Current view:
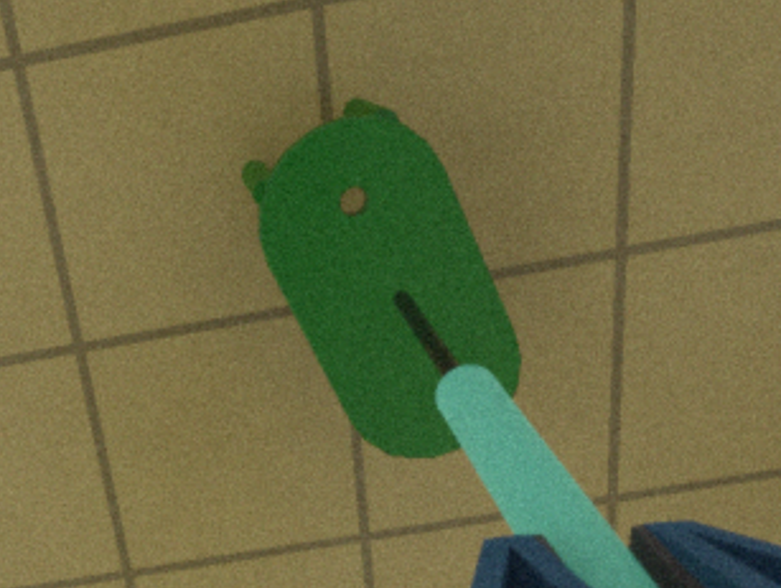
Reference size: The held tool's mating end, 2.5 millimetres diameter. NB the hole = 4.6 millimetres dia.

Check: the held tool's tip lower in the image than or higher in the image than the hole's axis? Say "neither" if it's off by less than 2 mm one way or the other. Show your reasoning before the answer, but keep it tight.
Tip at [396, 291], hole at [354, 202]
Gap along the axis ≈ 20.9 mm
Pushed straight in, it lands at [369, 261]
Its miss has a component of 59.6 px toward the bottom of the picture
Scale that way ≈ 6.13 px/mm
Offset = 59.6 / 6.13 = 9.7 mm
Answer: lower

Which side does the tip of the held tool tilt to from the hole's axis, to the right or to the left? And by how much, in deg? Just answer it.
1° right

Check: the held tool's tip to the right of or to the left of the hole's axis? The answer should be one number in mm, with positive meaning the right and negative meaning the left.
+3.6

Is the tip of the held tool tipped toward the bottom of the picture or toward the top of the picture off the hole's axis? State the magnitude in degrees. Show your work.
Tip at [396, 291]
50 mm back along its center line: [487, 424]
If it were straight, that would be at [498, 406]
The difference has a component of 18.8 px toward the bottom of the picture
At about 8.83 px/mm, that's 18.8 / 8.83 = 2.1 mm
Its rear end leans asin(2.1 / 50) = 2° that way, so its tip points toward the top of the picture
Answer: 2° up

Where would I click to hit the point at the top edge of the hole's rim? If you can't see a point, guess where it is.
[355, 187]

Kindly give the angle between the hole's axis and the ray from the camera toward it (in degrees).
14

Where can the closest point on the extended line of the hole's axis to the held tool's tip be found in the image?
[380, 225]
